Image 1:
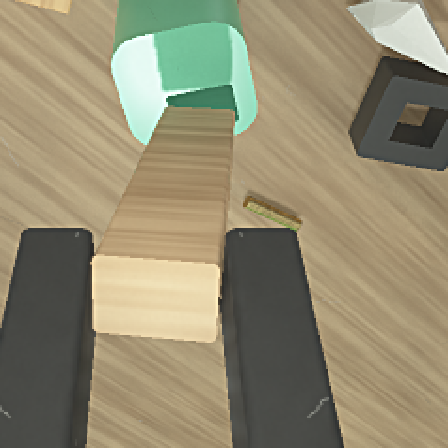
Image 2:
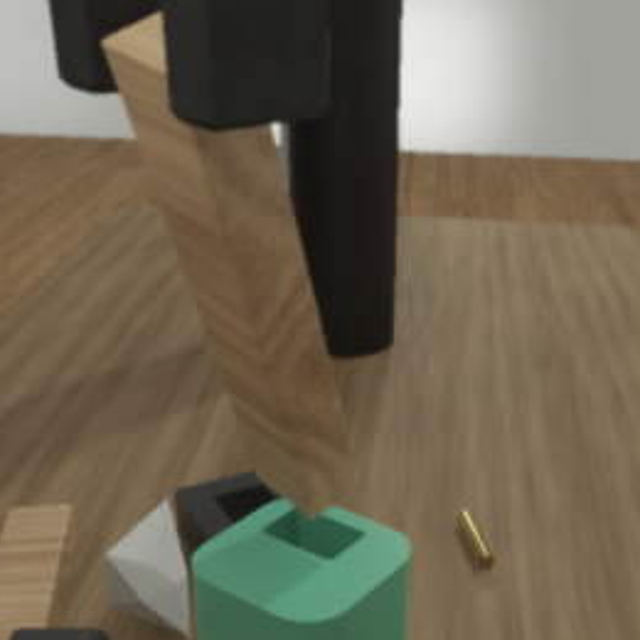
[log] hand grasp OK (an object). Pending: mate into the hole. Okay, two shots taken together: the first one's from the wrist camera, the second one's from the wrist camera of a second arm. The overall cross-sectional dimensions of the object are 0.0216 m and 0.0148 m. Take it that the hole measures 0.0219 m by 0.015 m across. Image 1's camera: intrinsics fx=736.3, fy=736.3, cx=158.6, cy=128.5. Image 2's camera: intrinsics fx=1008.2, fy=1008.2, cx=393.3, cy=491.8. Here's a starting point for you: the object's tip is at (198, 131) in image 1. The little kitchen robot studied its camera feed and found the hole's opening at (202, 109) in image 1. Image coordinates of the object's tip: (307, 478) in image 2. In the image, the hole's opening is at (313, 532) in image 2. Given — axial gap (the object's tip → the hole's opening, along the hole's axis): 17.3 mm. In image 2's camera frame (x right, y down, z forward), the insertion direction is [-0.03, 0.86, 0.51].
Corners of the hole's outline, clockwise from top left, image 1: (164, 96), (231, 83), (239, 121), (175, 133)
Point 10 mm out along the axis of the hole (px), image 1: (204, 126)
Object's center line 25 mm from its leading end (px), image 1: (191, 157)
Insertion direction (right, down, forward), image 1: [0.00, -0.58, 0.82]
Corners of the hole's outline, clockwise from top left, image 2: (259, 530), (298, 505), (368, 533), (330, 561)
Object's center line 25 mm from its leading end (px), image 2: (284, 401)
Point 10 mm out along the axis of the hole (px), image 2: (313, 497)
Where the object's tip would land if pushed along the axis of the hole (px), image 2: (308, 540)
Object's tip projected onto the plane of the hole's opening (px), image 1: (196, 100)
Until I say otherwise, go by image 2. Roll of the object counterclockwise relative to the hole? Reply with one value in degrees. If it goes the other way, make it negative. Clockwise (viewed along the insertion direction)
-13
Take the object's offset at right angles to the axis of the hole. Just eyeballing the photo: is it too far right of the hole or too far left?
It's too far left.
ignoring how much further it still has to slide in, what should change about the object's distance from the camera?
make it farther
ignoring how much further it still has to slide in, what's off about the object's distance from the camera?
it's too close
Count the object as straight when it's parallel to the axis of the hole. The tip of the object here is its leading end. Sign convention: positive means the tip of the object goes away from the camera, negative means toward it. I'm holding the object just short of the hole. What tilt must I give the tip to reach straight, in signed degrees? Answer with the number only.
-18
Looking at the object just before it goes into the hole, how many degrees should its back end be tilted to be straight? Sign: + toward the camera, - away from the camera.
-18°
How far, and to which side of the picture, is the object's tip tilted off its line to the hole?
11° to the right
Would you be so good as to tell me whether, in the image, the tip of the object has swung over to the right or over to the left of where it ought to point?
It has swung 11° over to the right.
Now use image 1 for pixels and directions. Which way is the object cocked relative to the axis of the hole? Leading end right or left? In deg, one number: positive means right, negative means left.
5
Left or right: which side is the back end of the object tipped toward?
Left
